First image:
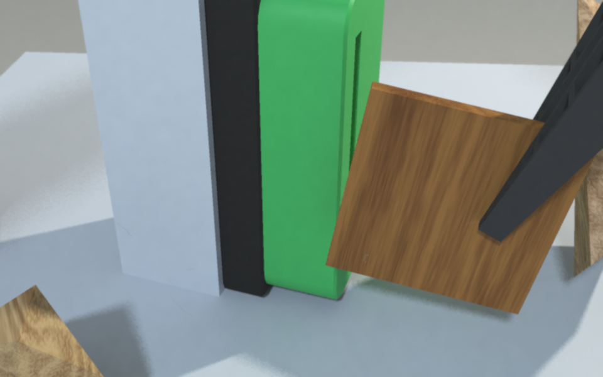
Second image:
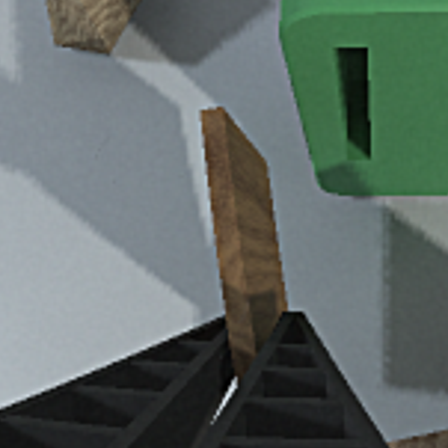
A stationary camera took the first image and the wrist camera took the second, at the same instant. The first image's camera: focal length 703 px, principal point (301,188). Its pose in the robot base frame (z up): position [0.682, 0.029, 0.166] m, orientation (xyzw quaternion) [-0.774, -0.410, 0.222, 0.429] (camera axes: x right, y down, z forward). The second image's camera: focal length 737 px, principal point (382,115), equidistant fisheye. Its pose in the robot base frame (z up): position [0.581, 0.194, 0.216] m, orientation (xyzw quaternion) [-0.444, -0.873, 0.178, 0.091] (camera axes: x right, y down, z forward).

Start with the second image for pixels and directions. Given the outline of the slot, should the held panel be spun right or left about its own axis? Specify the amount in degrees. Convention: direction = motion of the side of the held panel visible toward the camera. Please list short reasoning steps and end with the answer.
Across its leading end, its midline runs from (229,141) to (248,138)
Matched to the slot, that would run from (229,141) to (248,138)
So it's rolled about 0°
Answer: 0 degrees
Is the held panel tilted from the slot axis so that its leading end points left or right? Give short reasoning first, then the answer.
Leading end at (239,140)
30 mm back along its center line: (257,274)
If it were straight, that would be at (231,273)
The difference has a component of 24.4 px right
At about 4.66 px/mm, that's 24.4 / 4.66 = 5.2 mm
Its back end leans asin(5.2 / 30) = 10° that way, so its leading end points left
Answer: Left
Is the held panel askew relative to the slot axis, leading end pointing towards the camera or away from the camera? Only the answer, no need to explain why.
Towards
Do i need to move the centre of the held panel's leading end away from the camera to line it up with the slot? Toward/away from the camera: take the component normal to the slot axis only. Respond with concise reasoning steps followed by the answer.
The second image: leading end at (239,140), slot at (355,113)
The first image: leading end at (347,180), slot at (353,130)
Let g be the gap along the axis, d the offset away from the second image's camera, and s the offset to the right in the second image
s ≈ -25.5 mm
In the second image it looks 6.1 mm out along the axis: 0.92 g + 0.39 d + 0.03 s = 6.1
In the first image it looks 13.9 mm across the axis (down is positive): 0.93 d - 0.36 s = 13.9
Solving: g = 5.3 mm, d = 5.1 mm
Answer: No
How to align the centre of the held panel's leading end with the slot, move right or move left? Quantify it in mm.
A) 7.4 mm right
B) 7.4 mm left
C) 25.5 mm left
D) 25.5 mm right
D
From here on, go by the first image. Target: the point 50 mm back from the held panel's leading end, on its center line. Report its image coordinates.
(525,224)
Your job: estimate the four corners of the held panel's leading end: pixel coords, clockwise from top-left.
(372,81), (370,88), (325,265), (327,256)
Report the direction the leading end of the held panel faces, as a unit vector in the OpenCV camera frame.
[-0.97, -0.24, 0.05]
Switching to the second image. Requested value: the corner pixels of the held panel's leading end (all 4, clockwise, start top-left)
(199,109), (222,106), (267,161), (250,164)
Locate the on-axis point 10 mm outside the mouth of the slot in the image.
(355,156)
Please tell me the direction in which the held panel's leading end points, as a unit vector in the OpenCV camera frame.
[-0.16, -0.96, 0.23]
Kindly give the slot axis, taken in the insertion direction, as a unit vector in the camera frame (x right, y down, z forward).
[-0.01, -0.92, 0.39]
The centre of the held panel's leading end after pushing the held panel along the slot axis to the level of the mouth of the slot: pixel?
(240,117)
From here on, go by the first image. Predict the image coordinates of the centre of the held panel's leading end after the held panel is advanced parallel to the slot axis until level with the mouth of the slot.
(328,176)
